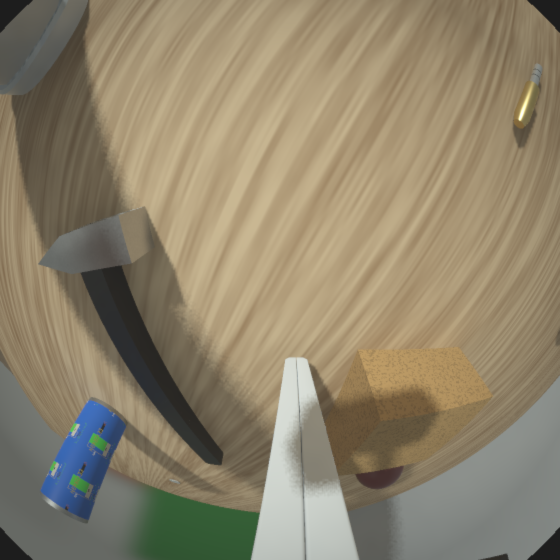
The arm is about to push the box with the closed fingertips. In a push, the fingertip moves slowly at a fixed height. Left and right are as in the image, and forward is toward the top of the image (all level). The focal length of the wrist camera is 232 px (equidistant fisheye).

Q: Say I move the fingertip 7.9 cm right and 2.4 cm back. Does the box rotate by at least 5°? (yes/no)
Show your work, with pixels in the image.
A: The push goes from (296, 360) to (414, 378).
In the image, it goes mostly right.
The center of mass is at (400, 417). Projected to the push's height, it's at (394, 399).
The push's line passes above the center of mass.
Pushing right, above the center of mass, turns it clockwise.
Answer: yes
